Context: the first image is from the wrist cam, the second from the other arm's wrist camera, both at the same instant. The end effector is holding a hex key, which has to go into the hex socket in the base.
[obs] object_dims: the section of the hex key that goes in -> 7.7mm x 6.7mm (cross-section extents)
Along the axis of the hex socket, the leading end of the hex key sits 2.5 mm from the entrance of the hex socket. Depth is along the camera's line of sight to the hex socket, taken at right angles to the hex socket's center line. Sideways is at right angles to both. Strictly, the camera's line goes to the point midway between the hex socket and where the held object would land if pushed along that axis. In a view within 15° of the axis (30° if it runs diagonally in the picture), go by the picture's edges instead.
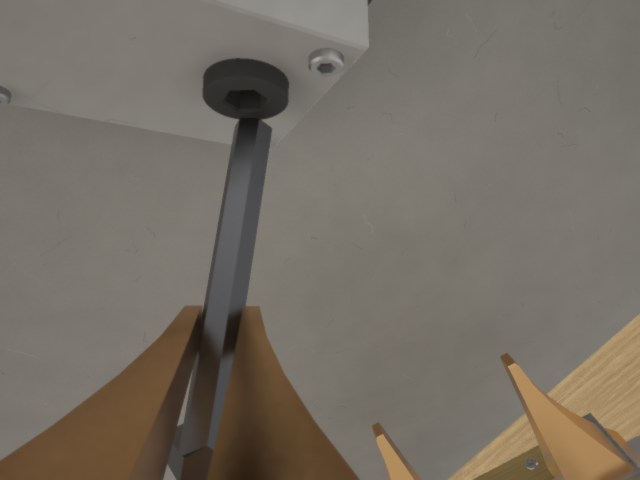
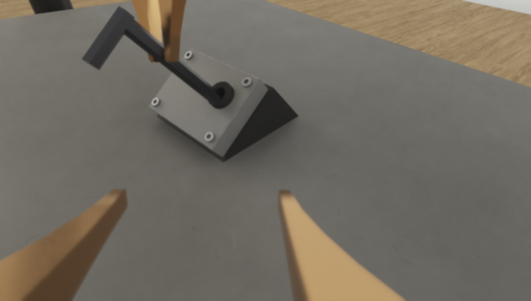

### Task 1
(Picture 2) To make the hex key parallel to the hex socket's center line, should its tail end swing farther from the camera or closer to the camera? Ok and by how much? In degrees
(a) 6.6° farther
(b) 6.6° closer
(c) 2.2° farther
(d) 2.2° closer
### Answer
b

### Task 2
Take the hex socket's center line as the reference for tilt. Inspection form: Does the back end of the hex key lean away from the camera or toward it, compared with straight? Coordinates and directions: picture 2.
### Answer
The back end leans 6.6° away from the camera.

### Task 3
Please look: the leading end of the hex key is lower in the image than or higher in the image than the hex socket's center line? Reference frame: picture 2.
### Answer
Lower

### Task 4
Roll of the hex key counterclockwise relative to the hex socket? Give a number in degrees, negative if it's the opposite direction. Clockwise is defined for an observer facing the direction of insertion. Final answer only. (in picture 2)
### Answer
+2.0

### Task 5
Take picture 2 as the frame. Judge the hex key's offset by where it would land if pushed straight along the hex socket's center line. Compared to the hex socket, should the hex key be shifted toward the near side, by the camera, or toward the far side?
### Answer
Toward the far side, 4 mm.
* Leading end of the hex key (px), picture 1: [253, 125]
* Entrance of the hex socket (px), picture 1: [245, 101]
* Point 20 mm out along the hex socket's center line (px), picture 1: [242, 201]
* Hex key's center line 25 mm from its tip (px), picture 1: [234, 245]
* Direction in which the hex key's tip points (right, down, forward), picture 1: [0.11, -0.96, 0.26]
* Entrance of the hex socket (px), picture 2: [218, 93]
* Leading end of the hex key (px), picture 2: [216, 98]
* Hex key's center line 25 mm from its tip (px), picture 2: [185, 73]
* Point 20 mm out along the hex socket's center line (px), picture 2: [198, 74]
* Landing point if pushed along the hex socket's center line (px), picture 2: [218, 100]
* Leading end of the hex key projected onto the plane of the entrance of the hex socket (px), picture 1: [254, 113]

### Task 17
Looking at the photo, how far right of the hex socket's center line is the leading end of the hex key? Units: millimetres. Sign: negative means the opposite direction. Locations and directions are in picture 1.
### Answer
+2

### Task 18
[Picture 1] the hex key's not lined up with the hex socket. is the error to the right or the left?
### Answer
to the right
